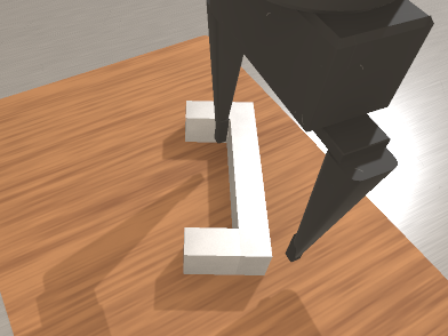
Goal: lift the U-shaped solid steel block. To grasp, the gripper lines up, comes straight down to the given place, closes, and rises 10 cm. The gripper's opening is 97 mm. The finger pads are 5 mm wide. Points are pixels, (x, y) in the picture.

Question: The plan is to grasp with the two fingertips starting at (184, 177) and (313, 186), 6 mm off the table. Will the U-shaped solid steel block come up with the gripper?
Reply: Yes
